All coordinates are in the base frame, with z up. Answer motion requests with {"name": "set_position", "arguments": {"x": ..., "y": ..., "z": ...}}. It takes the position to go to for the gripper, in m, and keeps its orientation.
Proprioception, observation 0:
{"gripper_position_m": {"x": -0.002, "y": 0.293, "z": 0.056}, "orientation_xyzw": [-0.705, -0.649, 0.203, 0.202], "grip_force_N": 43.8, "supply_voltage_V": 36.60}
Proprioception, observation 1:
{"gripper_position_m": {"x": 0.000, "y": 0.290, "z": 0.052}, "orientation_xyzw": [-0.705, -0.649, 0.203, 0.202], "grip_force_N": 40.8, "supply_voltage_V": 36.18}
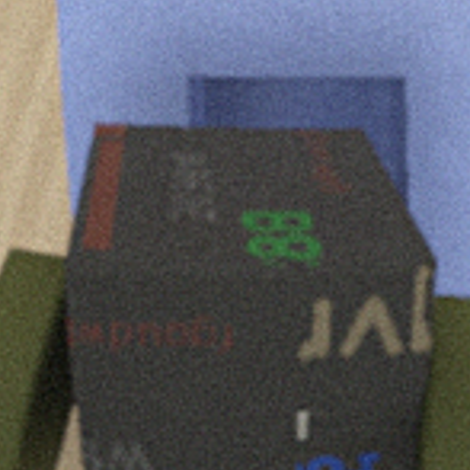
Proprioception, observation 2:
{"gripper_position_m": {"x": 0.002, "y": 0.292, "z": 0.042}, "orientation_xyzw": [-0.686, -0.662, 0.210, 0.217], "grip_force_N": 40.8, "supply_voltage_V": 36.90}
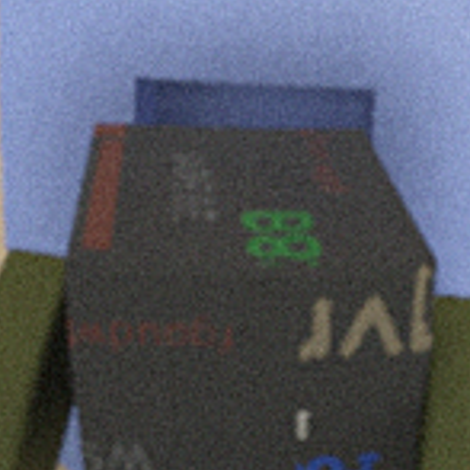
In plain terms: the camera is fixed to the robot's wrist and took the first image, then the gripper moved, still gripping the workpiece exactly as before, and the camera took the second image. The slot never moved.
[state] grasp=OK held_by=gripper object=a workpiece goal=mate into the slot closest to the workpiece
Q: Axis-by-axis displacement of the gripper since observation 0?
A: {"x": 0.004, "y": -0.001, "z": -0.014}
